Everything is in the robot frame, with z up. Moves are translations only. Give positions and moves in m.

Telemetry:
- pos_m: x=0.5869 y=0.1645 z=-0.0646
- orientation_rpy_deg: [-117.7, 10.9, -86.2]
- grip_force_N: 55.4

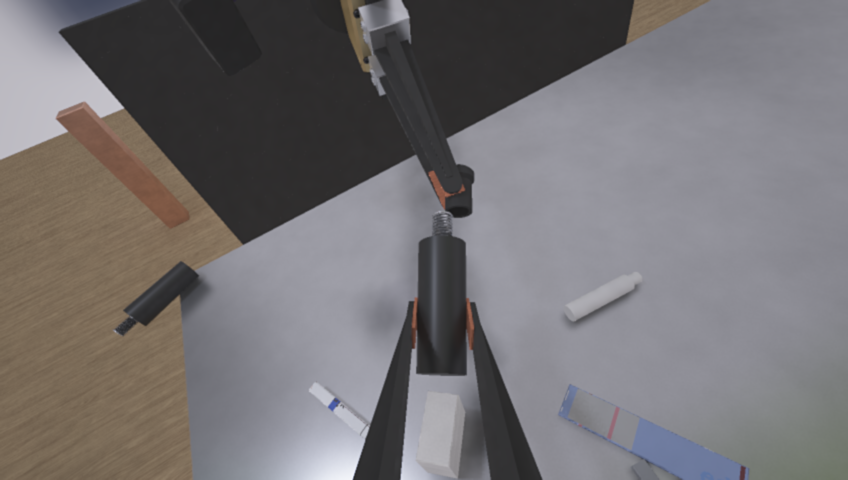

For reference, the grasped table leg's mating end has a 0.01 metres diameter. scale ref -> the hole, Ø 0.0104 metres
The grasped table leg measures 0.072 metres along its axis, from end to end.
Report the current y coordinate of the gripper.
0.1645 m
